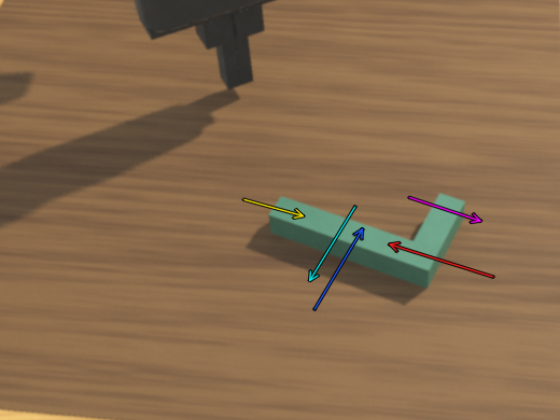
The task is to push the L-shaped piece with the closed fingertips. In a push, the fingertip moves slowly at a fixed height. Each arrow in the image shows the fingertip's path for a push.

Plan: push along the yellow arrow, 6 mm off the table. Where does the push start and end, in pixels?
From [243, 199] to [303, 215]

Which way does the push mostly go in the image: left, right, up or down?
right

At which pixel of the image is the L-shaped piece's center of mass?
[377, 238]

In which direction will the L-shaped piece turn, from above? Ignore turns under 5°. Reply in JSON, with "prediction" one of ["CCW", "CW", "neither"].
{"prediction": "neither"}
